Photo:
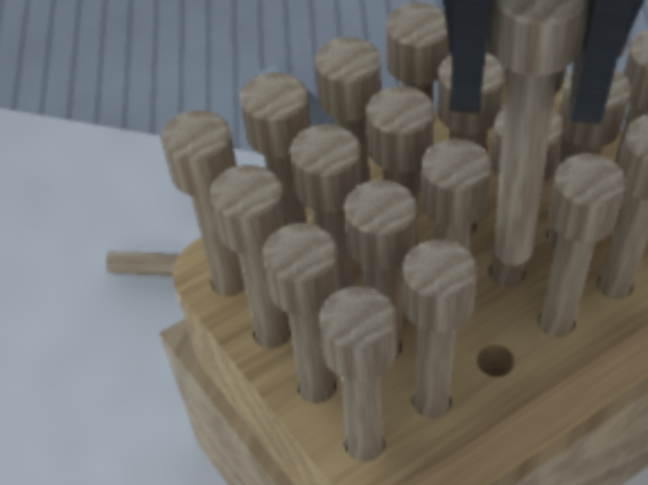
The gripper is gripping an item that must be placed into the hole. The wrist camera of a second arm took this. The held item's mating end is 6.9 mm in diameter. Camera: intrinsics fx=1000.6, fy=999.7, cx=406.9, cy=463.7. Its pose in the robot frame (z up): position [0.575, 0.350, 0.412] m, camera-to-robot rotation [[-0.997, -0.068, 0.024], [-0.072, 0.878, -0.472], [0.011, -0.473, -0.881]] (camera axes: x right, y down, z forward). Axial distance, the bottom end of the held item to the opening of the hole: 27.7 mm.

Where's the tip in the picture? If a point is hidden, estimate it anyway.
[513, 248]
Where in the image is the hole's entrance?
[495, 360]
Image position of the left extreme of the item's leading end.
[494, 245]
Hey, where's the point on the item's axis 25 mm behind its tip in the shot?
[521, 173]
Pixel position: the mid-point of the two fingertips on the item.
[524, 103]
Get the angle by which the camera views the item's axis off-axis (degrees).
28
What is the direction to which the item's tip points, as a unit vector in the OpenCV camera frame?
[0.05, 0.27, 0.96]
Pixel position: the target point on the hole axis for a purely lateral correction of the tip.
[509, 273]
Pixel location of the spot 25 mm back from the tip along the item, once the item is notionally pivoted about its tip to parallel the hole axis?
[529, 144]
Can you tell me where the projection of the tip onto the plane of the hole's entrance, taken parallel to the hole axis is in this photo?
[499, 336]
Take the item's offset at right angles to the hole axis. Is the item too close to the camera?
No.
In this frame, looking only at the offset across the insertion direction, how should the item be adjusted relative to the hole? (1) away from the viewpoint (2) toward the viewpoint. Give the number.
2
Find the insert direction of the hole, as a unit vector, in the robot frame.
[0.00, 0.00, -1.00]
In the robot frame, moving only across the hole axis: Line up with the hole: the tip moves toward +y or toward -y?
+y
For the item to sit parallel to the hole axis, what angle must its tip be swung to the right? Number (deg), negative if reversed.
-1
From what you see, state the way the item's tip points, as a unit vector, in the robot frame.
[-0.05, -0.22, -0.97]
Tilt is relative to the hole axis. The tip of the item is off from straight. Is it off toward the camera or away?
away
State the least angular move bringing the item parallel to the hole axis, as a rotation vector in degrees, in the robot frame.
[13, -3, 0]
